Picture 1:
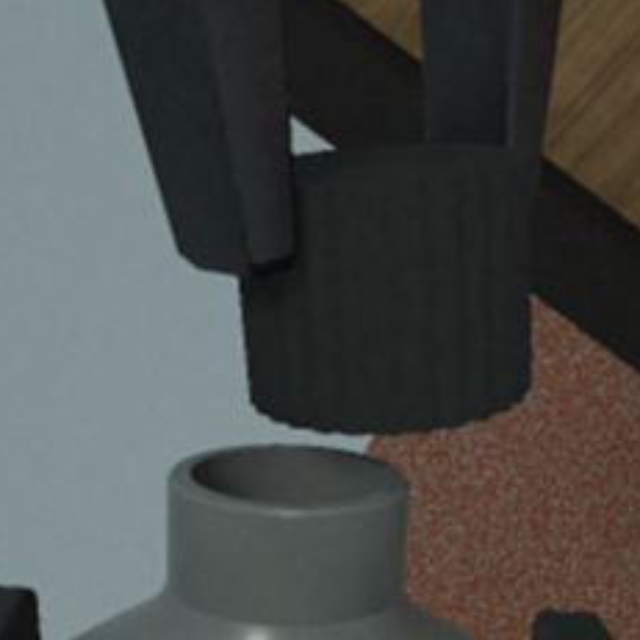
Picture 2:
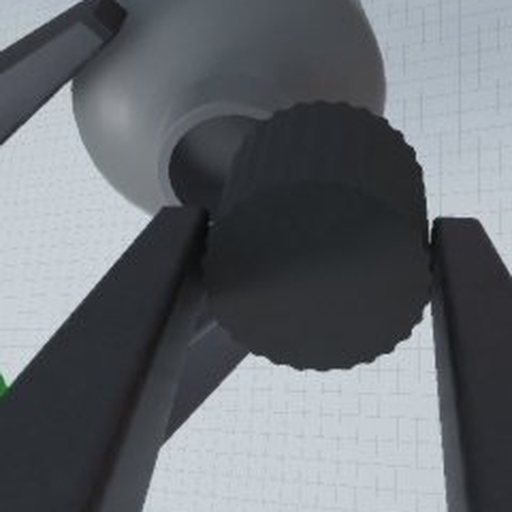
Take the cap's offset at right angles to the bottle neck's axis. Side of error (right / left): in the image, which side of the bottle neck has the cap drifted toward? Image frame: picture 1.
Right

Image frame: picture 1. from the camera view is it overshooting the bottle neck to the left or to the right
to the right

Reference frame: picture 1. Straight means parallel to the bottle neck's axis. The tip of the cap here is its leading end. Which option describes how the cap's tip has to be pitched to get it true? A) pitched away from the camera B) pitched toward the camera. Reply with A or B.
B

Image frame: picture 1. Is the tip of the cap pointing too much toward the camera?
No

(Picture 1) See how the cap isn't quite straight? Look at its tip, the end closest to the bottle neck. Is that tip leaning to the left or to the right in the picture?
Right

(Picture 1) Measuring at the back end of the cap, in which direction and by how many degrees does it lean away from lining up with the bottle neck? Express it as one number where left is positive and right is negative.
+6.0°

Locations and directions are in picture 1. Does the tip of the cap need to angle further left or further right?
Further left

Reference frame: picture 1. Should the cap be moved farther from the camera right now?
No

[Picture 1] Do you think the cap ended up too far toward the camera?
No
